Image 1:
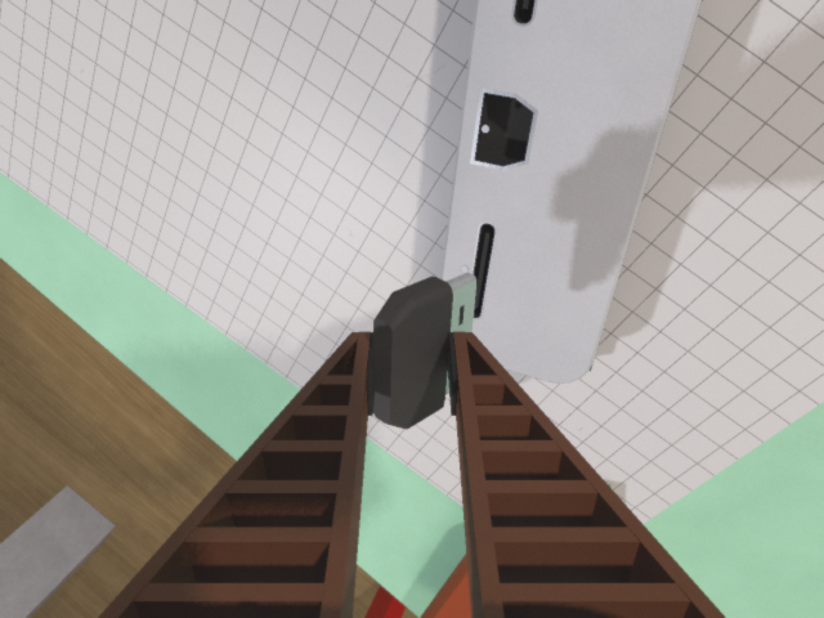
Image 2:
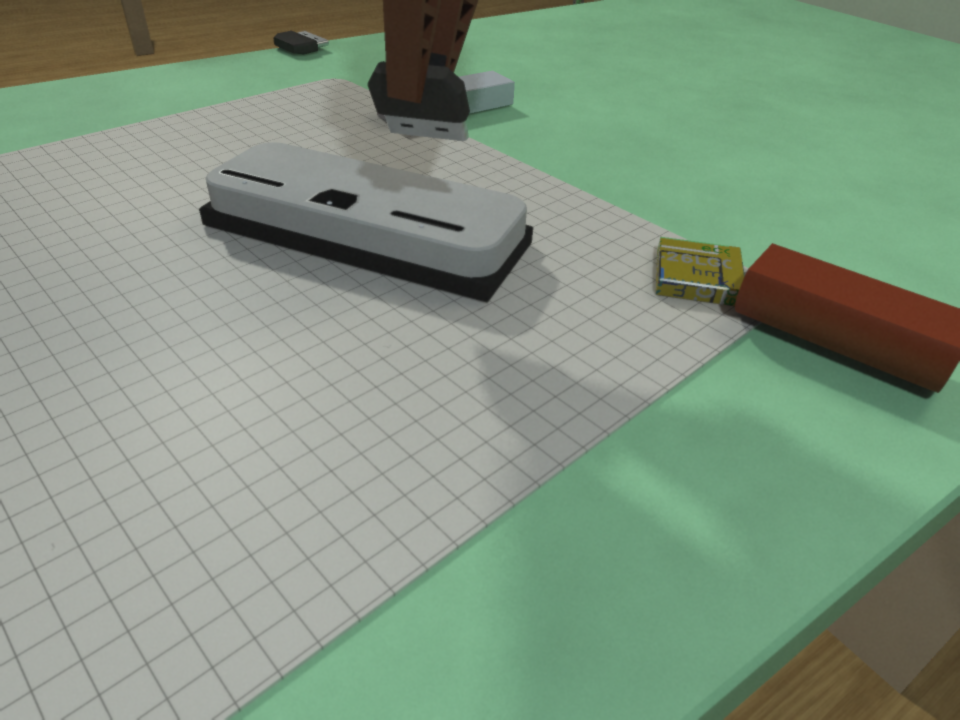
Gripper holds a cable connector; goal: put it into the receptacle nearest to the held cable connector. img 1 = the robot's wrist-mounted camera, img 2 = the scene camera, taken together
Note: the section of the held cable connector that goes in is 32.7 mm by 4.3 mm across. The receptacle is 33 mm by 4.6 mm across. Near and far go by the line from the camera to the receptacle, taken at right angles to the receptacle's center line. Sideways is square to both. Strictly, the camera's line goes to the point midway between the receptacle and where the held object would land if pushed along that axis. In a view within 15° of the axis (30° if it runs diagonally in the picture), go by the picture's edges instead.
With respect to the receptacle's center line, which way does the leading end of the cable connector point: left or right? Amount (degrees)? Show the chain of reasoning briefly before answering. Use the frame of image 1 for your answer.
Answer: Leading end at [466, 330]
20 mm back along its center line: [411, 357]
If it were straight, that would be at [441, 372]
The difference has a component of 33.3 px left
At about 4.24 px/mm, that's 33.3 / 4.24 = 7.9 mm
Its back end leans asin(7.9 / 20) = 23° that way, so its leading end points right
=> Right, 23°
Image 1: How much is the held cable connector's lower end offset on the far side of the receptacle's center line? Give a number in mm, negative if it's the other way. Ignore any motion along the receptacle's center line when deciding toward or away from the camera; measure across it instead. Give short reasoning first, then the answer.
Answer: Image 1: leading end at [466, 330], receptacle at [480, 272]
Image 2: leading end at [428, 133], receptacle at [426, 220]
Let g be the gap along the axis, d the offset away from image 1's camera, and s the offset to the right in image 1
s ≈ 4.9 mm
In image 1 it looks 14.6 mm out along the axis: 0.5 g + 0.87 d - 0.02 s = 14.6
In image 2 it looks 33.3 mm out along the axis: 0.88 g - 0.34 d + 0.34 s = 33.3
Solving: g = 34.8 mm, d = -3.1 mm
=> -3.1
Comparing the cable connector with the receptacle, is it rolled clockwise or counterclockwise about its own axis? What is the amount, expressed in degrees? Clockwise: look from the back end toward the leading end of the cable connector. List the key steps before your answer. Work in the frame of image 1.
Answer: Across its leading end, its midline runs from [461, 381] to [471, 273]
Matched to the receptacle, that would run from [457, 379] to [475, 275]
So it's rolled about 5° counterclockwise
=> Counterclockwise, 5°
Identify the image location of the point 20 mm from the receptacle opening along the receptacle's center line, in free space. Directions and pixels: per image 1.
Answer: [461, 302]
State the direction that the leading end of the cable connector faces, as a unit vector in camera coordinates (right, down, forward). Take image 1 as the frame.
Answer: [0.70, -0.31, 0.64]
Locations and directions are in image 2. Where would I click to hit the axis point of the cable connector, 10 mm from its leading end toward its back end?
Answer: [423, 113]
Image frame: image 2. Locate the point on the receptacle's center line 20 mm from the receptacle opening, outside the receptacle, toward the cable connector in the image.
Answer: [426, 175]
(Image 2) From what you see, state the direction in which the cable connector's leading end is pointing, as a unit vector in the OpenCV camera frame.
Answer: [0.14, 0.47, 0.87]
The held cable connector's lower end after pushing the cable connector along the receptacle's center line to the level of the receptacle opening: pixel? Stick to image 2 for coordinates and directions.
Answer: [429, 214]
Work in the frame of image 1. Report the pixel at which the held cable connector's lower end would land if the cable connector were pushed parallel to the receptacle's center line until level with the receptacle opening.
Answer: [499, 273]
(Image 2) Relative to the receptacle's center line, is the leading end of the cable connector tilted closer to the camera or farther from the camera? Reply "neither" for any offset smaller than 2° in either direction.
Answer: Farther
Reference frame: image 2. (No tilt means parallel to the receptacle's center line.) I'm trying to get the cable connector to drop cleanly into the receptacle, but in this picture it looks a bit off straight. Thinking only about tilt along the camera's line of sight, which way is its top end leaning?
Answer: Toward the camera
